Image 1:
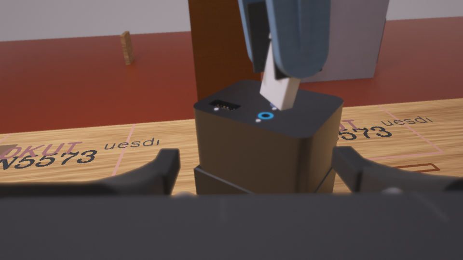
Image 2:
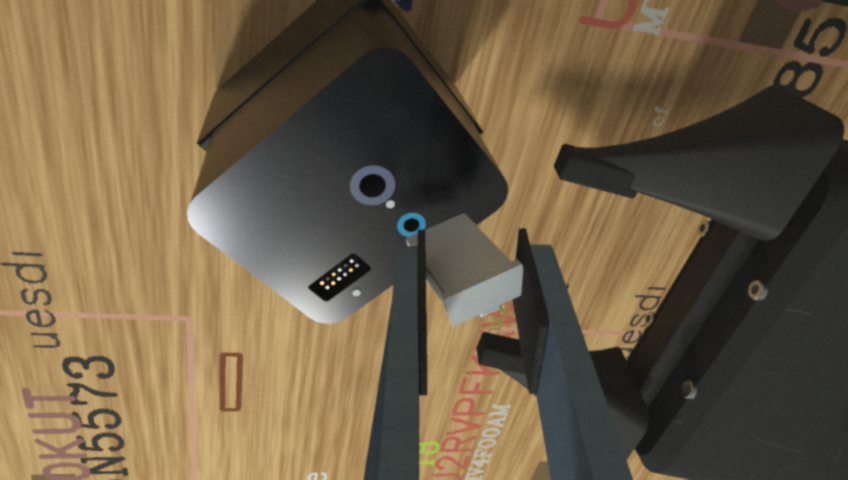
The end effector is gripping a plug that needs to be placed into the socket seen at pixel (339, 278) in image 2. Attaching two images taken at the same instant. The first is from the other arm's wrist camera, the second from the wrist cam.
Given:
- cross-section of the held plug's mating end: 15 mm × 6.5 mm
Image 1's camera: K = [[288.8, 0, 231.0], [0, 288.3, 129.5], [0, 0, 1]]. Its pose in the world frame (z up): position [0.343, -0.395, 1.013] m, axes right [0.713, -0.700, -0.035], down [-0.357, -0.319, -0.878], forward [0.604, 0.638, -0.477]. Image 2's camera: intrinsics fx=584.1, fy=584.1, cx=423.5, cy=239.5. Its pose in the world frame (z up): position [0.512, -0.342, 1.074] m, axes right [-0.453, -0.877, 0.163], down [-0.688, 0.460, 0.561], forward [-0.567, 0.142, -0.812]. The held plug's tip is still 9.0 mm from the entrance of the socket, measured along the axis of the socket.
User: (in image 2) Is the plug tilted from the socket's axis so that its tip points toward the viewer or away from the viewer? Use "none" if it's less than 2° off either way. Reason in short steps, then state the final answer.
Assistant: Tip at [438, 236]
20 mm back along its center line: [474, 279]
If it were straight, that would be at [456, 291]
The difference has a component of 7.1 px toward the viewer
At about 3.8 px/mm, that's 7.1 / 3.8 = 1.9 mm
Its tail end leans asin(1.9 / 20) = 5° that way, so its tip points away from the viewer
Answer: Away
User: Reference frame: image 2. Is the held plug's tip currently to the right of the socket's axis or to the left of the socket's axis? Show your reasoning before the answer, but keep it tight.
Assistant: Tip at [438, 236], socket at [339, 278]
Gap along the axis ≈ 9.0 mm
Pushed straight in, it lands at [431, 215]
Its miss has a component of 102.0 px to the right
Scale that way ≈ 4.06 px/mm
Offset = 102.0 / 4.06 = 25.1 mm
Answer: Right
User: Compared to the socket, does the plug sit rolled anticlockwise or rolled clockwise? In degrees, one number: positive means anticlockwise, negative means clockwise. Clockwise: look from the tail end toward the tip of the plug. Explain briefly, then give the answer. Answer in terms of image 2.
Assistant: Across its tip, its midline runs from [408, 249] to [467, 223]
Matched to the socket, that would run from [414, 258] to [462, 214]
So it's rolled about 23° clockwise
Answer: -23
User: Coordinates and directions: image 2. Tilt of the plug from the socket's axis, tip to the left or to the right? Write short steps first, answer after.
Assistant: Tip at [438, 236]
20 mm back along its center line: [474, 279]
If it were straight, that would be at [456, 291]
The difference has a component of 18.9 px to the right
At about 4.94 px/mm, that's 18.9 / 4.94 = 3.8 mm
Its tail end leans asin(3.8 / 20) = 11° that way, so its tip points to the left
Answer: Left
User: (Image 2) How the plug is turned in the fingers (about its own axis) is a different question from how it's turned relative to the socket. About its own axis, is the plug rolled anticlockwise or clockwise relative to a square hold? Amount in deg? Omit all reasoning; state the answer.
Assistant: Anticlockwise, 15°
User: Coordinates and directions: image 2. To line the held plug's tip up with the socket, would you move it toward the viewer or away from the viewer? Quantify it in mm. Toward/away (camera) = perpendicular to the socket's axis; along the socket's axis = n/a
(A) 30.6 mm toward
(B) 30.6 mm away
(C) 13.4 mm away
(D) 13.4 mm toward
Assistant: C
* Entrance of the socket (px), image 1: [224, 104]
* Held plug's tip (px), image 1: [275, 100]
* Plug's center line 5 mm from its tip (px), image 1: [278, 90]
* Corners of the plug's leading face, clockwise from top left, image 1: [259, 93], [270, 90], [292, 108], [280, 111]
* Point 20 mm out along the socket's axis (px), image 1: [222, 65]
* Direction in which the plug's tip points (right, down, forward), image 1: [-0.13, 0.80, 0.59]
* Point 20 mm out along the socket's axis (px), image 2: [343, 332]
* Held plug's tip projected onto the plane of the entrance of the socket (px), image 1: [274, 119]
